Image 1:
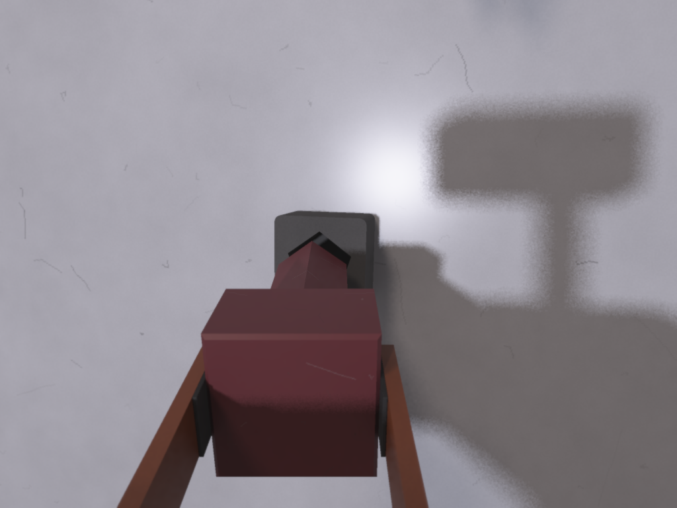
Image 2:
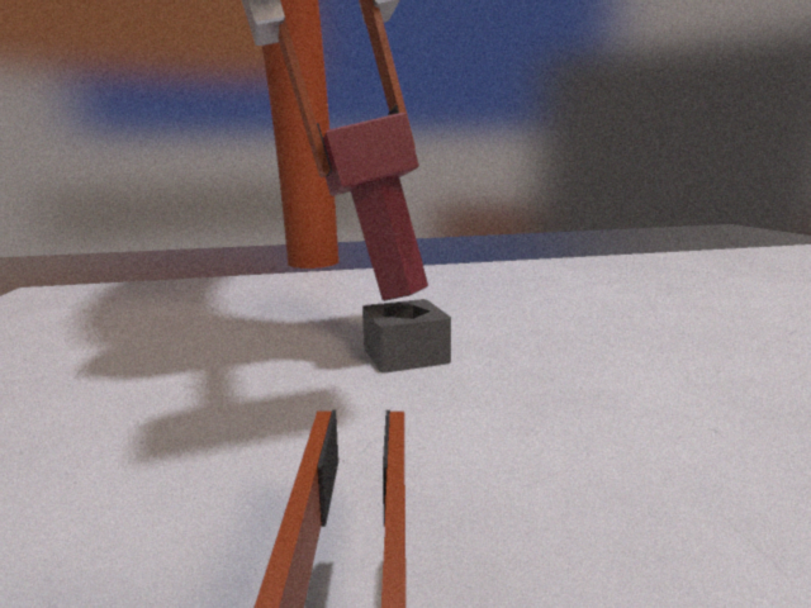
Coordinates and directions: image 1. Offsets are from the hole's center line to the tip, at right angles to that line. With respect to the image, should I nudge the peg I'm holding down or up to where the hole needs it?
up
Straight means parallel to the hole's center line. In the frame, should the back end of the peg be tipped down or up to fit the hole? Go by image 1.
up
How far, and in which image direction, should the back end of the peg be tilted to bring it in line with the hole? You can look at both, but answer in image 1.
12° to the left
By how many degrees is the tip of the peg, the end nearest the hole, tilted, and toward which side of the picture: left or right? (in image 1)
12° to the left
